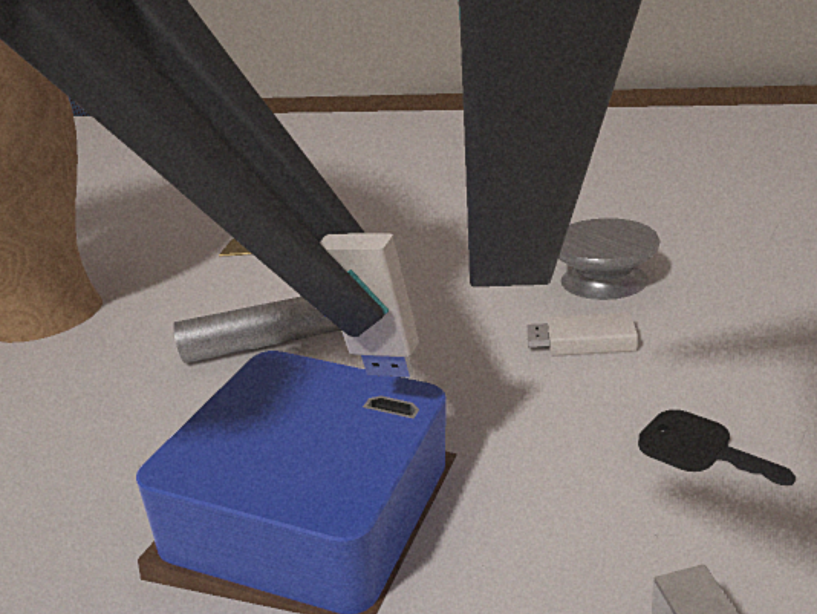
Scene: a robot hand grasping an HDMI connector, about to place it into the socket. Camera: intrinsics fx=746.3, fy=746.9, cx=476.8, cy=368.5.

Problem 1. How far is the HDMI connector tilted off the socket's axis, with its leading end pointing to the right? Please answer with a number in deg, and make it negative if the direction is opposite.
11
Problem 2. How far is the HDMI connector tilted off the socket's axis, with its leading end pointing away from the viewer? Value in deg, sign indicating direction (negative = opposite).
1
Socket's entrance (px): (392, 406)
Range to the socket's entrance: 23.2 cm
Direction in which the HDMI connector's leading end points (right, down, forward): [0.16, 0.79, 0.60]
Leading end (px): (391, 372)
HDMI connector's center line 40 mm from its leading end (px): (357, 254)
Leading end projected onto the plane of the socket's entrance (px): (392, 406)
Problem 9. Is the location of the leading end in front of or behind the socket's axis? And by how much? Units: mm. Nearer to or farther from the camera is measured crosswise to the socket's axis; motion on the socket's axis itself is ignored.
0 mm
